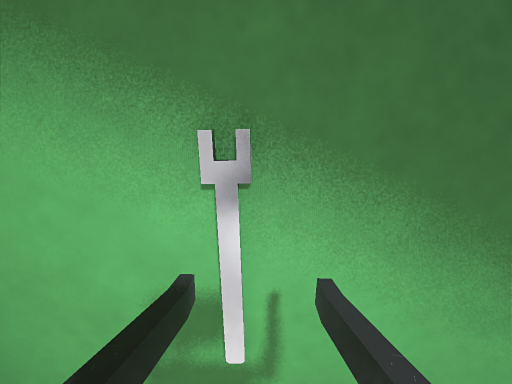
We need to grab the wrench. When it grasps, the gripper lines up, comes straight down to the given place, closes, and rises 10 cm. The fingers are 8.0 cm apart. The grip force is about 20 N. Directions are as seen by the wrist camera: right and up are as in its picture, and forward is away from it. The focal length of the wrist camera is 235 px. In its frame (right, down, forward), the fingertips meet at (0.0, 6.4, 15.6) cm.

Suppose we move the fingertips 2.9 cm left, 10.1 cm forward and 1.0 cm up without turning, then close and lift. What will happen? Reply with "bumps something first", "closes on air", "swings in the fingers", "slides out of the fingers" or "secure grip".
secure grip
